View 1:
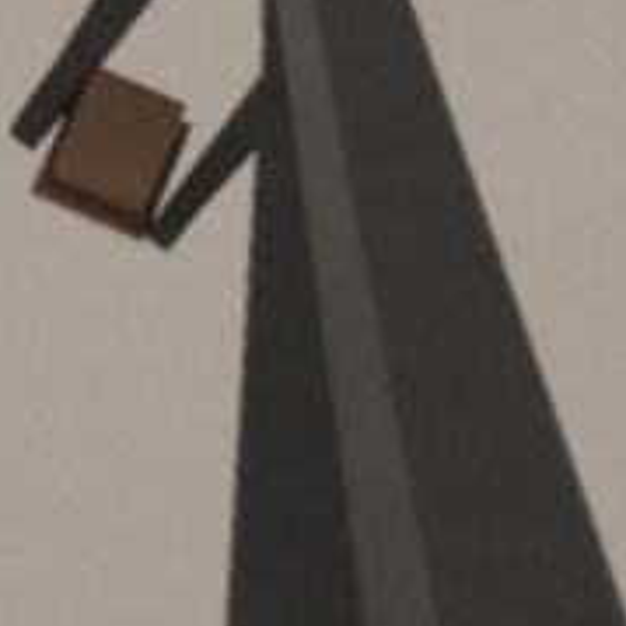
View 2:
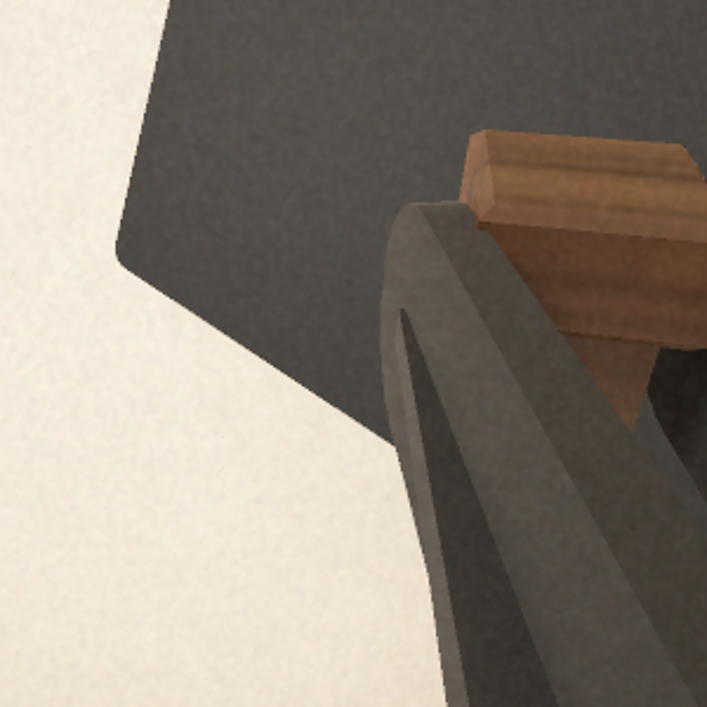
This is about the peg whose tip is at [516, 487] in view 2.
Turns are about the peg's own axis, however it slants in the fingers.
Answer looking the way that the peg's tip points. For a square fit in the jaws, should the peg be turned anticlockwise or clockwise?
Anticlockwise
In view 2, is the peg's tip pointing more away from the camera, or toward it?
Away
